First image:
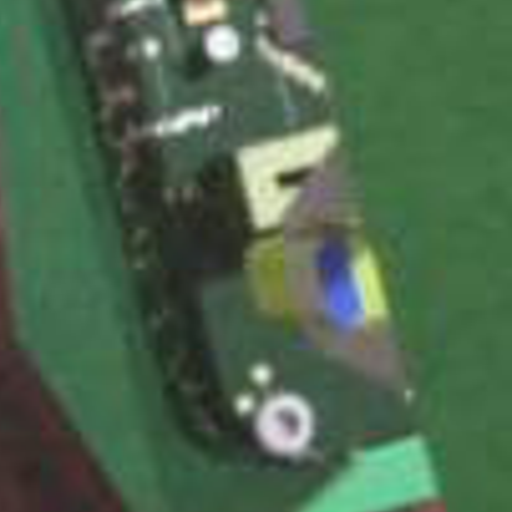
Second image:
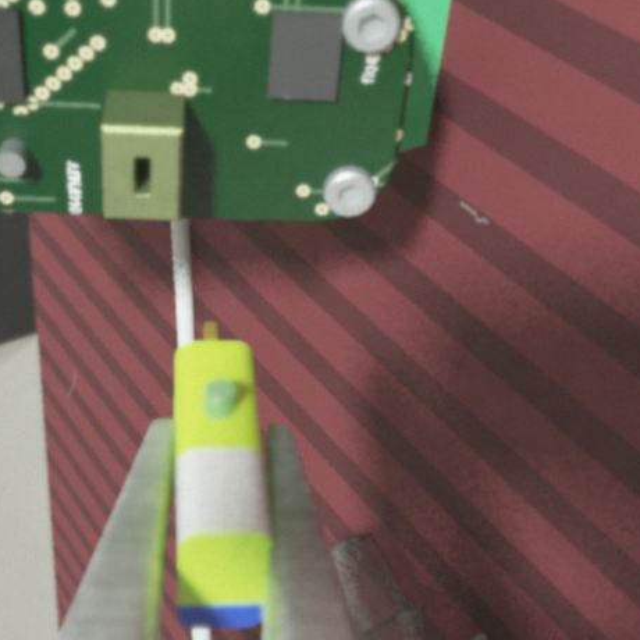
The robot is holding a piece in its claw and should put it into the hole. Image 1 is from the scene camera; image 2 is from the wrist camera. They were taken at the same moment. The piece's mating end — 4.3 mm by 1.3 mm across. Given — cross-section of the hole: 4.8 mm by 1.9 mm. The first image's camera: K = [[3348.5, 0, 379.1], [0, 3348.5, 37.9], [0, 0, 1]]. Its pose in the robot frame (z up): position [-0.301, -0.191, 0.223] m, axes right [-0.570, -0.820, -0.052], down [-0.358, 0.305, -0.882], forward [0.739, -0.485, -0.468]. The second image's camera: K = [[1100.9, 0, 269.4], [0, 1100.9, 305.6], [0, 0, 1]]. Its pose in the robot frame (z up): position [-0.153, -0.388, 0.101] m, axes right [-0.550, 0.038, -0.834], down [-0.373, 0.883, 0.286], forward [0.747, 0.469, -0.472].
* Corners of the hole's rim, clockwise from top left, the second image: [133, 156], [150, 157], [150, 195], [133, 195]
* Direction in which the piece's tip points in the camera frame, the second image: [-0.08, -0.63, 0.77]
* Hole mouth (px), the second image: [142, 176]
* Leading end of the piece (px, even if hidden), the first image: [290, 265]
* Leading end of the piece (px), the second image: [210, 337]
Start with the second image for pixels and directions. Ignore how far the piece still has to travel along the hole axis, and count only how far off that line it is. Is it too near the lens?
No
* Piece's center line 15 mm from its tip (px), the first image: [335, 266]
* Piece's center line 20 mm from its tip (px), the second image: [218, 485]
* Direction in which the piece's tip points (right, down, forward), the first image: [-0.30, 0.06, 0.95]
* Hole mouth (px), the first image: [297, 177]
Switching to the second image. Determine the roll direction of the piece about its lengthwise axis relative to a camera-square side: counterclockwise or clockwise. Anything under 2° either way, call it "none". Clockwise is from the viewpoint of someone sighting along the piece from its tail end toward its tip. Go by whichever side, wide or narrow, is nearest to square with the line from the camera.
Clockwise
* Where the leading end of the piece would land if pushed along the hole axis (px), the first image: [239, 273]
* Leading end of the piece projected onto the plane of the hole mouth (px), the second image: [211, 243]
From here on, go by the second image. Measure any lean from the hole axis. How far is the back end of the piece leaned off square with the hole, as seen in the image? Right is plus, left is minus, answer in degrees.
3°
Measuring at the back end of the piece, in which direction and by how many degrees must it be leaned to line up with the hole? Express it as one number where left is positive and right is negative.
+3°
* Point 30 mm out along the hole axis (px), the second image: [122, 351]
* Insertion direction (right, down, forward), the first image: [-0.32, 0.11, 0.94]
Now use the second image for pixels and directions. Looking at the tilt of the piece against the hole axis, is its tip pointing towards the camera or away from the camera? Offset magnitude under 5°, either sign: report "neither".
neither
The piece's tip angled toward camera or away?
toward
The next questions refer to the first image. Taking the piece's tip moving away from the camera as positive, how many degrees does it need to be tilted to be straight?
-2°
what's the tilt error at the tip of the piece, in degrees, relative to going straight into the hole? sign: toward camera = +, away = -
-2°
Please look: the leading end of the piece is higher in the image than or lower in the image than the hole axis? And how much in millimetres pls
8.4 mm lower
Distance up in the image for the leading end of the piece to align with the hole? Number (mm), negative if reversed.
8.4
